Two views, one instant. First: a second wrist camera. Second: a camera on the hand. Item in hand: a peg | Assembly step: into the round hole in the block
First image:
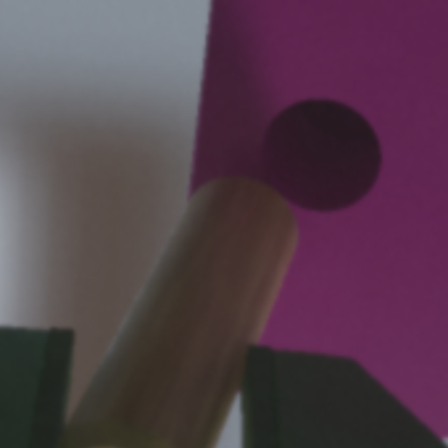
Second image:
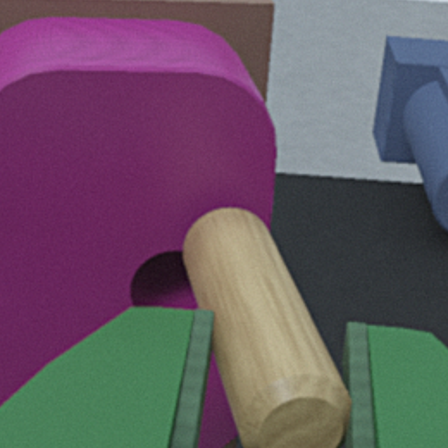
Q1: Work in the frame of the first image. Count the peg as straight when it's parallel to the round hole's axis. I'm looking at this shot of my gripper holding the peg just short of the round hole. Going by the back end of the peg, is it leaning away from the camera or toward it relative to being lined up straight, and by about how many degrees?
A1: Away from the camera, 2°
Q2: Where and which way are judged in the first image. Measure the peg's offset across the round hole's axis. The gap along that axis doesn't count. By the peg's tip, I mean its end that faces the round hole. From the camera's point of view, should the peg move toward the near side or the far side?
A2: Toward the near side.
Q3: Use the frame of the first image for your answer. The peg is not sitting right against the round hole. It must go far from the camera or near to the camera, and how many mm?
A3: Near to the camera, by 8.3 mm.
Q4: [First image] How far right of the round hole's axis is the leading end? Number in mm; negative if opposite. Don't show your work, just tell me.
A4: -3.9
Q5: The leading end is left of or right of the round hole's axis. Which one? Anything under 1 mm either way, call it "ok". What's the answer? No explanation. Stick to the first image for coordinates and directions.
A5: Left
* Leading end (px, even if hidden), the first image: (243, 221)
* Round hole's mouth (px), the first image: (320, 156)
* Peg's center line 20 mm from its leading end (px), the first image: (189, 336)
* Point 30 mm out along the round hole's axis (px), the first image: (250, 321)
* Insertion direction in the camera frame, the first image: [0.28, -0.54, 0.79]
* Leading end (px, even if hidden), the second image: (225, 244)
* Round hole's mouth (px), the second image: (173, 289)
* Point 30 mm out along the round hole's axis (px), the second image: (210, 432)
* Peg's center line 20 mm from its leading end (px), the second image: (257, 323)
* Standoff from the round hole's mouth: 1.7 mm
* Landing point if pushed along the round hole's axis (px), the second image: (222, 237)
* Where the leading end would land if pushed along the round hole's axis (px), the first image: (247, 213)
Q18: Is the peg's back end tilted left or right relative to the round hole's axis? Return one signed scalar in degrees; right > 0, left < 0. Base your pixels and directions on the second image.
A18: +1
